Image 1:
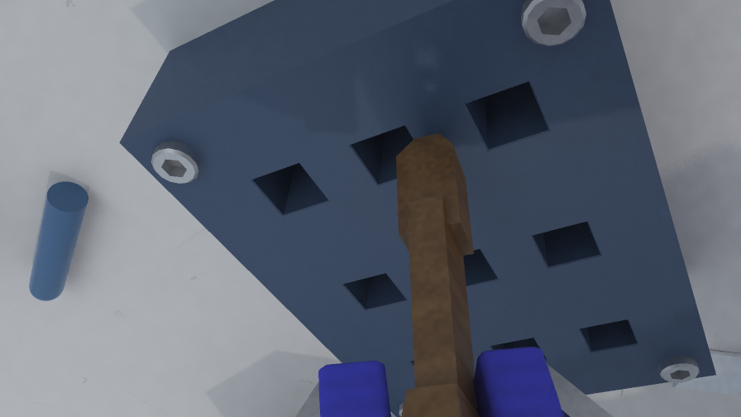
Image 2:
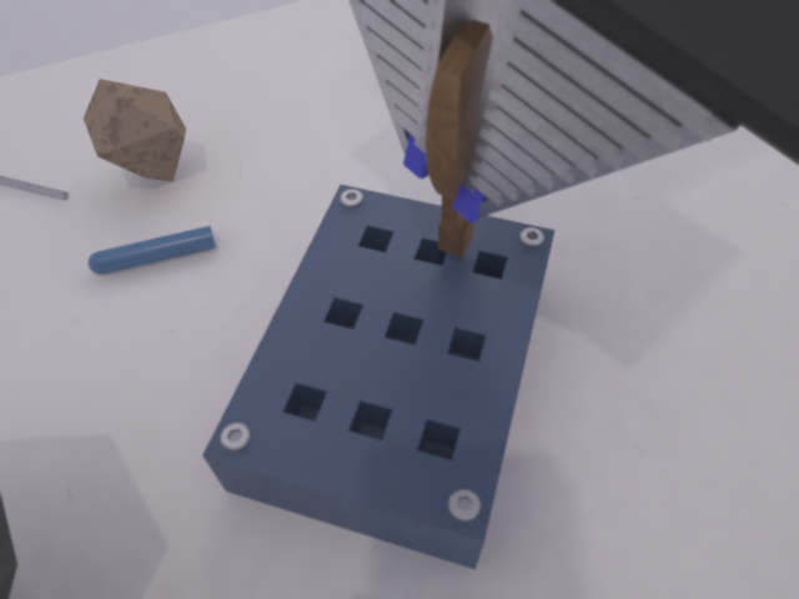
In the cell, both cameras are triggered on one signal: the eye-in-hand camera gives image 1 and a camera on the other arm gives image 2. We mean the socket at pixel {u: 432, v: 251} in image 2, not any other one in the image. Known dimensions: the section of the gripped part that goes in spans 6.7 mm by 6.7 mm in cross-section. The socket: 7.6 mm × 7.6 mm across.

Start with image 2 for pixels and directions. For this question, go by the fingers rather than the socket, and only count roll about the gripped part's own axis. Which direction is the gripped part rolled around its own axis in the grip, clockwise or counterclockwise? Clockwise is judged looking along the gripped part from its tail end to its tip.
counterclockwise

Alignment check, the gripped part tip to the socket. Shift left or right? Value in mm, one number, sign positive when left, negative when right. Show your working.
Tip at x=455, y=250, socket at x=432, y=251
Gap along the axis ≈ 1.2 mm
Pushed straight in, it lands at x=455, y=253
Its miss has a component of 23.0 px right
Scale that way ≈ 3.83 px/mm
Offset = 23.0 / 3.83 = 6.0 mm
=> 6.0

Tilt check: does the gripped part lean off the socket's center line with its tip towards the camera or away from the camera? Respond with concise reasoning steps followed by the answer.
If it were straight, the gripped part would be seen about 40° from end-on
It's seen about 30° from end-on
Its tail end leans 40 - 30 = 10° towards the camera, so its tip points away from the camera
=> away

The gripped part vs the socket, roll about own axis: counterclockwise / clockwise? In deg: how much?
9° clockwise

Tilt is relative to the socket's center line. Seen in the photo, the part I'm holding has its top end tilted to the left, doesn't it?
Yes

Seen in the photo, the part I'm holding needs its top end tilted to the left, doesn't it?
No

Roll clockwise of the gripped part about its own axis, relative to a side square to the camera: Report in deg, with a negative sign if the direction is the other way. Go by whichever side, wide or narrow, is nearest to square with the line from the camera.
22
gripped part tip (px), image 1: x=429, y=143
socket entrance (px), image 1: x=391, y=157
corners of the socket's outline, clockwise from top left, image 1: x=350, y=145, x=404, y=126, x=430, y=168, x=378, y=185
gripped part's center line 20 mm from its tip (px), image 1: x=440, y=289
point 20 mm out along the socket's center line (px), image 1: x=378, y=282
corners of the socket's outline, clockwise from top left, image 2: x=422, y=237, x=450, y=243, x=442, y=265, x=414, y=258
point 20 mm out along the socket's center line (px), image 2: x=434, y=197
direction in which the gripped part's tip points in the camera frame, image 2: [0.05, 0.44, 0.89]
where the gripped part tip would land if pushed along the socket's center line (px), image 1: x=430, y=137

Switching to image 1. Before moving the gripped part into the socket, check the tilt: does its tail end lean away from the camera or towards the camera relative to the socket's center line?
away

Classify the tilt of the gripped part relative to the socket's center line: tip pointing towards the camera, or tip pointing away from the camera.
towards
